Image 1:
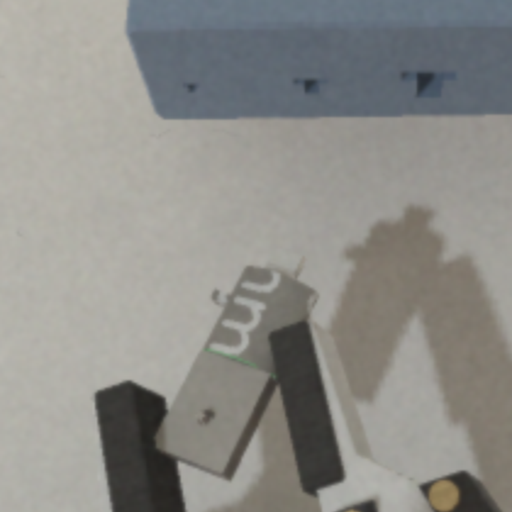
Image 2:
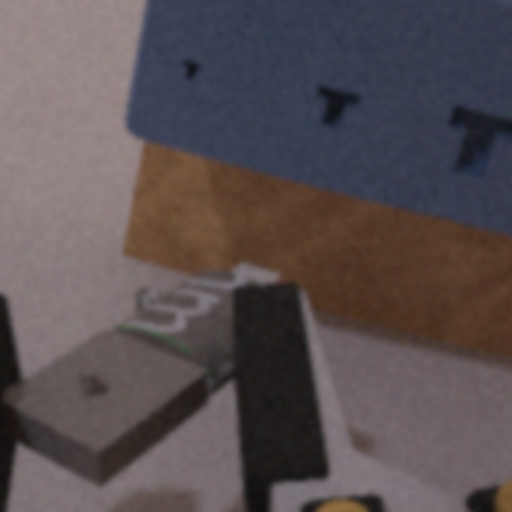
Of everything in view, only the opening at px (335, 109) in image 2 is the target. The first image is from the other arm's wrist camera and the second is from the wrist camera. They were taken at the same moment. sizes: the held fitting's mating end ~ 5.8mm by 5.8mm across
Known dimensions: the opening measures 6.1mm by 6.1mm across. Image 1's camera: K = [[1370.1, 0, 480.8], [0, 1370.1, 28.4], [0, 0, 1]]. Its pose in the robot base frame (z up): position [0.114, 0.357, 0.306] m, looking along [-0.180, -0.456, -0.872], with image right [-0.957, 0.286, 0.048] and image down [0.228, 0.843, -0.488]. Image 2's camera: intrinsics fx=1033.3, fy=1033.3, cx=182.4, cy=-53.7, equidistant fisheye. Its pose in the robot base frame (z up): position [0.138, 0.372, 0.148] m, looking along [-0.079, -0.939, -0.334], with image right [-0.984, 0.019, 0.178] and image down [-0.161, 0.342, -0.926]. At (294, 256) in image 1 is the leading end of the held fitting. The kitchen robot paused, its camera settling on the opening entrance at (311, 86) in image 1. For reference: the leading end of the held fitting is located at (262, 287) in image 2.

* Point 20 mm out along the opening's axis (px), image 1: (308, 188)
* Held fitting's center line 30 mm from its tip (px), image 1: (217, 410)
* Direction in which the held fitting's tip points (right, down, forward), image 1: [0.37, -0.79, 0.48]
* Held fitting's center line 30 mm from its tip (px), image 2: (108, 399)
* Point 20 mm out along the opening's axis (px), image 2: (320, 177)
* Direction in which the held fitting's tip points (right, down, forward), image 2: [0.60, -0.16, 0.79]
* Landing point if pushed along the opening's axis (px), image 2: (292, 180)
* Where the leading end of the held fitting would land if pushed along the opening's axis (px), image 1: (298, 118)

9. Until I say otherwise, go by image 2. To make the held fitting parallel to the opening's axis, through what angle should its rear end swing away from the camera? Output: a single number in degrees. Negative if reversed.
1

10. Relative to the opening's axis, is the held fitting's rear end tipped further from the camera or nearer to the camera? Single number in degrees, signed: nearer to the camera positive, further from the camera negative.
1

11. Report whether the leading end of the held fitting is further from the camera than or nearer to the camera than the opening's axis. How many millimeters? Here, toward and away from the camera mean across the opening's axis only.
Further, 13 mm

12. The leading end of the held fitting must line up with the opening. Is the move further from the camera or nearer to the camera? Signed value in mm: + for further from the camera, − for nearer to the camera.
-13

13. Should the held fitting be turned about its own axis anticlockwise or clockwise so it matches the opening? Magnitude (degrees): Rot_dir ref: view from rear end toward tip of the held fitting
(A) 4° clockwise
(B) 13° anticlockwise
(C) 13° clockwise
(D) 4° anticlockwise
C

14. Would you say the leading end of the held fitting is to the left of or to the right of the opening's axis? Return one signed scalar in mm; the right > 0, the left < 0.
-4

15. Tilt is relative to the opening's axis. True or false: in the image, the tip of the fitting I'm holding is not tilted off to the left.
True

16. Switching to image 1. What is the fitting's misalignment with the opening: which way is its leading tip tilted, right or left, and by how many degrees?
Right, 24 degrees

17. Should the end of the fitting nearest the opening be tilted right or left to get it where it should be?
left

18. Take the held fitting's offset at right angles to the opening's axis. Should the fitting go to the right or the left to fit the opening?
It should go to the right.

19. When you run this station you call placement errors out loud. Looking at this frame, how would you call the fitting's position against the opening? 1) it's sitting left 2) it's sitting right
1
